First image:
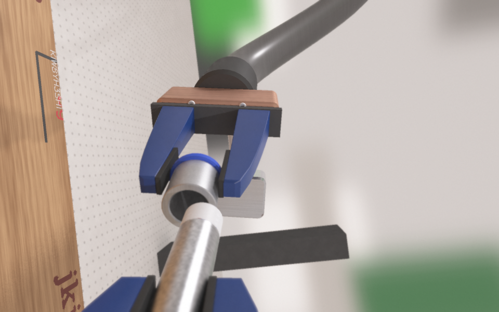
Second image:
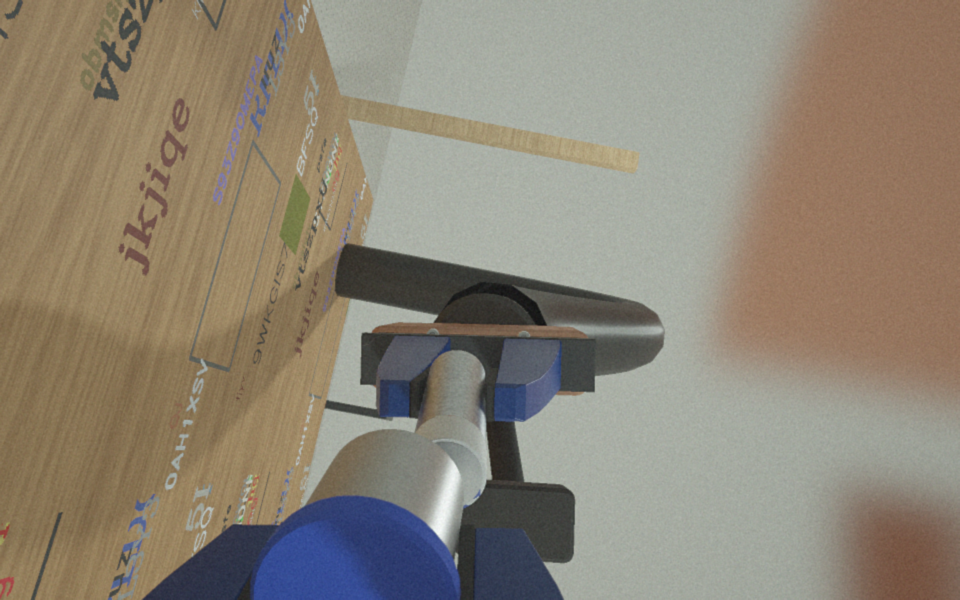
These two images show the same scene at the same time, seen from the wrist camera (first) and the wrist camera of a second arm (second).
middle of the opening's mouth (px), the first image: (189, 207)
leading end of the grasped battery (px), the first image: (203, 218)
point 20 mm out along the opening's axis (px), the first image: (180, 241)
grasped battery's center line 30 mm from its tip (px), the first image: (185, 281)
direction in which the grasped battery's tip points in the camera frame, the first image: [0.04, -0.42, 0.90]
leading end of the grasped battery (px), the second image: (445, 476)
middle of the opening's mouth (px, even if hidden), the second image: (395, 492)
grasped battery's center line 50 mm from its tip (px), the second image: (457, 376)
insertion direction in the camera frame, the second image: [-0.06, 0.22, -0.97]
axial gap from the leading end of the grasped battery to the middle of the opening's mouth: 9.4 mm
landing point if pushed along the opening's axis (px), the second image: (438, 505)
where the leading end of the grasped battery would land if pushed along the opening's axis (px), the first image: (206, 203)
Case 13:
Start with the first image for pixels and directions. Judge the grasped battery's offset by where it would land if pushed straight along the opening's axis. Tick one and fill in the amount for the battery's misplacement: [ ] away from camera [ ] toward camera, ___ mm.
Toward camera, 3.5 mm
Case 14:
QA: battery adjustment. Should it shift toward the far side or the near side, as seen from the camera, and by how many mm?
Far side, 3.5 mm
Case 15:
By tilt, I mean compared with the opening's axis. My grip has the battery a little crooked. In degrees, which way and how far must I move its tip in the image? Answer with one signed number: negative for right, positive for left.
3°
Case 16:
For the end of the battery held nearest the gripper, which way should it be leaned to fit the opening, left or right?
right
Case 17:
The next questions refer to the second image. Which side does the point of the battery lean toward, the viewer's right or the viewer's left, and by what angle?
The viewer's right, 3°
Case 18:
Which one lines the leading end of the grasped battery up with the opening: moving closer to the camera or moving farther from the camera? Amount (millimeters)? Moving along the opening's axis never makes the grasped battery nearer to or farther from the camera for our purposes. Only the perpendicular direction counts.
0.0 mm
